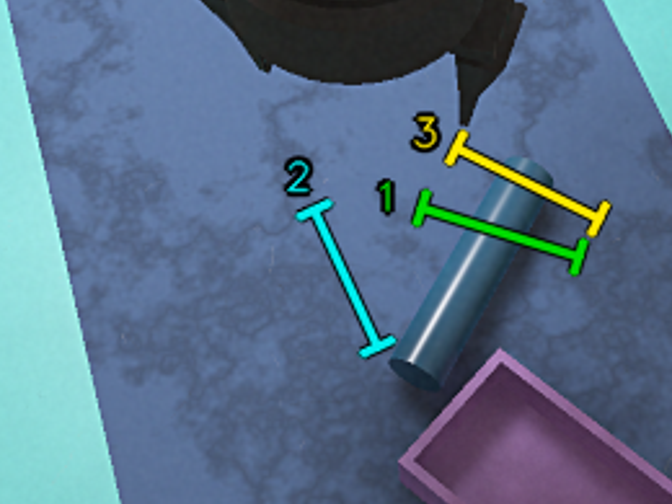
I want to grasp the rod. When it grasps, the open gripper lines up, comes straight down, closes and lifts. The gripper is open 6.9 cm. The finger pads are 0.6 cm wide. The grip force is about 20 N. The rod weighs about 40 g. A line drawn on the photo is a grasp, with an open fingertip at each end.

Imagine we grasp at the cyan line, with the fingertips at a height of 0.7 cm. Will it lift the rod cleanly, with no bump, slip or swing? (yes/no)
no
